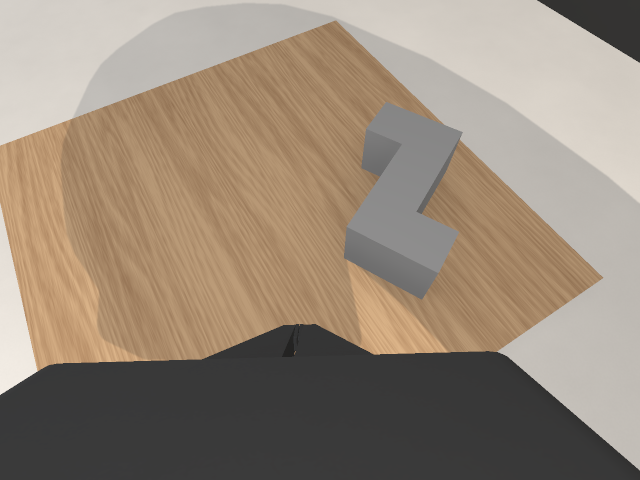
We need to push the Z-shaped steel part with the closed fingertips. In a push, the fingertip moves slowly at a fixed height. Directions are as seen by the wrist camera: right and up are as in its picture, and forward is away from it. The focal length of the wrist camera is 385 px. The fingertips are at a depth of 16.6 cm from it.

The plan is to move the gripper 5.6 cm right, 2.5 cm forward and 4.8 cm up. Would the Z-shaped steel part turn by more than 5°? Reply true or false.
true

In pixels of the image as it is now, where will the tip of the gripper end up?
(415, 222)

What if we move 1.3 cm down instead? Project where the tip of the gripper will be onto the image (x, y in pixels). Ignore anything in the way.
(300, 359)

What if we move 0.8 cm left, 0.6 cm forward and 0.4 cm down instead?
(282, 335)
